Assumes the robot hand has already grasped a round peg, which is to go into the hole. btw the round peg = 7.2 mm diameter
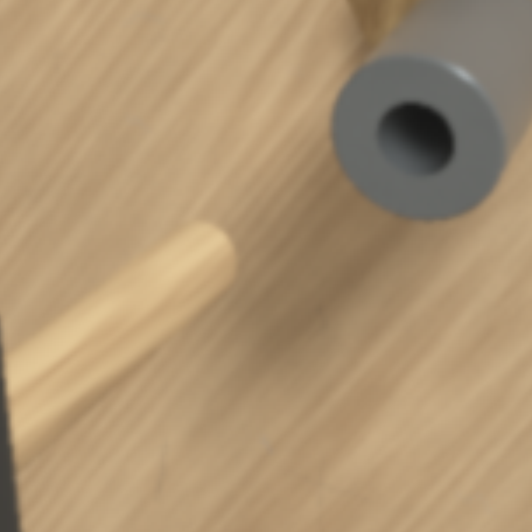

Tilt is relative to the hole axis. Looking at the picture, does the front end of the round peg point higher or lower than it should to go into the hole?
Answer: lower
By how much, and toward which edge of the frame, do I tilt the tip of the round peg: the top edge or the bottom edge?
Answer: 5° toward the top edge
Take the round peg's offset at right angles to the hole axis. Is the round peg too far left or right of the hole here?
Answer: left
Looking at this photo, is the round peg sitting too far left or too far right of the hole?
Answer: It's sitting too far left.
